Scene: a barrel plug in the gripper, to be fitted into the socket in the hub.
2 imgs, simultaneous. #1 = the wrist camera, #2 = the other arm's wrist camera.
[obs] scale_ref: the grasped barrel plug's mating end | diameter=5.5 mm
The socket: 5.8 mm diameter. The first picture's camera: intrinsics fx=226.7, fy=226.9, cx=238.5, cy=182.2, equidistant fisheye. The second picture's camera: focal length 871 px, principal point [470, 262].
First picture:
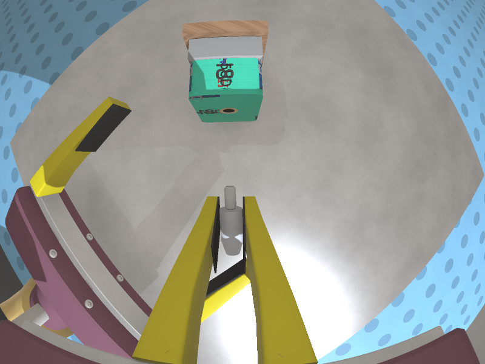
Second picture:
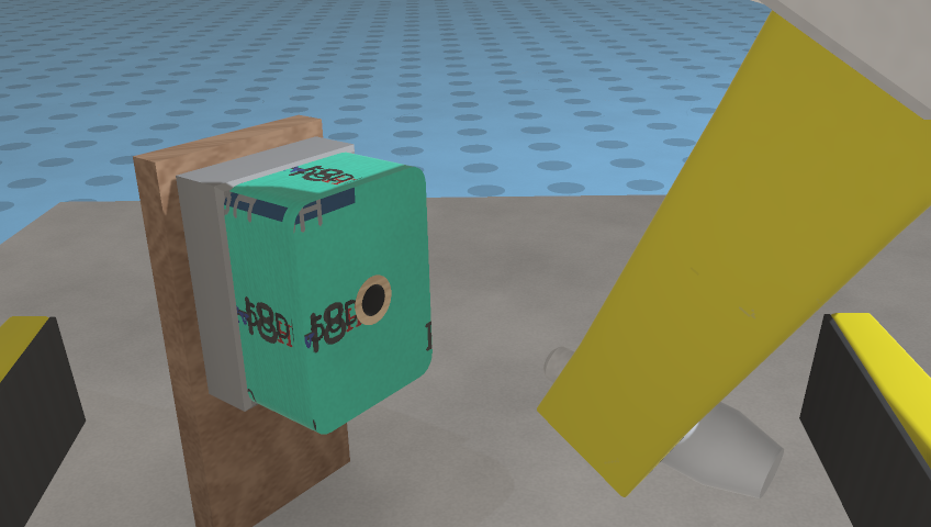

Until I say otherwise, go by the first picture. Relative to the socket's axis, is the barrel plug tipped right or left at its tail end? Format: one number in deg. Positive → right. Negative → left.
1

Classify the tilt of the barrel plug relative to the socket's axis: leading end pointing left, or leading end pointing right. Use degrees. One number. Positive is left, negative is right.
1

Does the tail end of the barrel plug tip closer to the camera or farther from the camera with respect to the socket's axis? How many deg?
10 deg farther

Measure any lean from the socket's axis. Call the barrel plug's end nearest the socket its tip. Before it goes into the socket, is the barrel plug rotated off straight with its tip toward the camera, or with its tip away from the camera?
It's rotated with its tip toward the camera.
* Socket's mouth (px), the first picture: [228, 110]
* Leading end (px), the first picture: [229, 186]
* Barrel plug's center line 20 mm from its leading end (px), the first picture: [231, 226]
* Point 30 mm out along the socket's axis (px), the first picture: [229, 172]
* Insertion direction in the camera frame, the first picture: [-0.02, -1.00, 0.00]
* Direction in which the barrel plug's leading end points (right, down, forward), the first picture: [-0.04, -0.99, -0.17]
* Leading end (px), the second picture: [550, 360]
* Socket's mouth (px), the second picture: [373, 300]
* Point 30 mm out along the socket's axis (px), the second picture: [515, 348]
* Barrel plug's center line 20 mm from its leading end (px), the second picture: [672, 422]
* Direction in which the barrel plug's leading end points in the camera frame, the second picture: [-0.79, -0.37, 0.49]
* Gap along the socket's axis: 36 mm
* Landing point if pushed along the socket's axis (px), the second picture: [373, 300]
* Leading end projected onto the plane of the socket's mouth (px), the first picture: [228, 110]
